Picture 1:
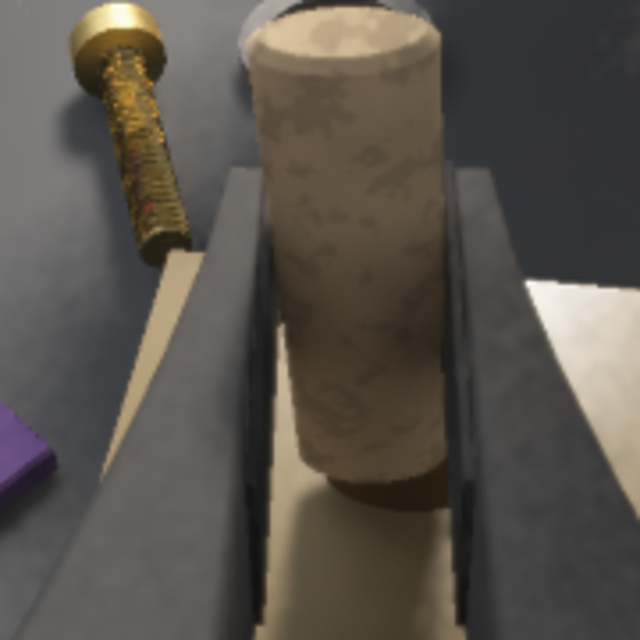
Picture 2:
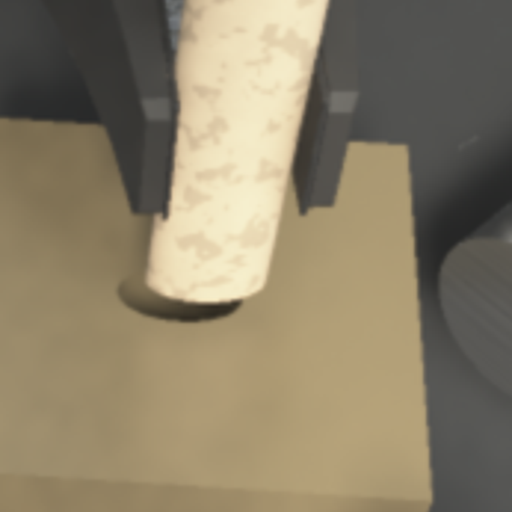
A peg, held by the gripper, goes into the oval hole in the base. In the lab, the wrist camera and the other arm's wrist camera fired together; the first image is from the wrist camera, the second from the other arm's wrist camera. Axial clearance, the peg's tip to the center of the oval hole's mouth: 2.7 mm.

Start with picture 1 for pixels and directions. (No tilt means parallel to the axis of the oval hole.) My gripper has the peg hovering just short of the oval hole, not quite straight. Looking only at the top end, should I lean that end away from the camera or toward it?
Away from the camera.
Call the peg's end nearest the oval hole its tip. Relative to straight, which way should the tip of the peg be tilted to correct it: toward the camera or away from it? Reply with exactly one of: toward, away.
toward
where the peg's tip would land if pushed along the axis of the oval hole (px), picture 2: (202, 297)
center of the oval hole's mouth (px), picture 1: (401, 475)
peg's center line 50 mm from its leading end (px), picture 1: (346, 89)
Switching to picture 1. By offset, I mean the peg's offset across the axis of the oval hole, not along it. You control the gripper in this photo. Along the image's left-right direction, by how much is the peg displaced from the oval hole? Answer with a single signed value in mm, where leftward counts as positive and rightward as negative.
+3 mm
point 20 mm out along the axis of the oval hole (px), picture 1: (401, 336)
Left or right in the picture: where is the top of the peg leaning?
Left
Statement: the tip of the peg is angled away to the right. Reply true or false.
true
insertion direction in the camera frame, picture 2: [-0.04, 0.53, 0.85]
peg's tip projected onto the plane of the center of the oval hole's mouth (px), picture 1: (373, 471)
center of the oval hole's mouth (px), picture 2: (180, 295)
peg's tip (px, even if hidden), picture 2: (204, 284)
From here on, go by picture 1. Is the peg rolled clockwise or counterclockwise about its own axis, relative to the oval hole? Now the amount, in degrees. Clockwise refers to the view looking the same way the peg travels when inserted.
counterclockwise, 7.3°
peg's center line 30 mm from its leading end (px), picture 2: (239, 92)
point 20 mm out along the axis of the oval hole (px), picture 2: (195, 186)
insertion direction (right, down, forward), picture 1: [0.03, 0.82, 0.57]
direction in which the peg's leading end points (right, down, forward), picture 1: [0.06, 0.77, 0.64]
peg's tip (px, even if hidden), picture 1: (373, 453)
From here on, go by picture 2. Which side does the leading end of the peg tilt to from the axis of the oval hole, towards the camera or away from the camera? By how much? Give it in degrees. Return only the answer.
towards, 5.2°
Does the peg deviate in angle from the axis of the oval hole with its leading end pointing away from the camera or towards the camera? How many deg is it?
towards, 5.2°
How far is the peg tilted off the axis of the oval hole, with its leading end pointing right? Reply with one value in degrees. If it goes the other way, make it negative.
-0.7
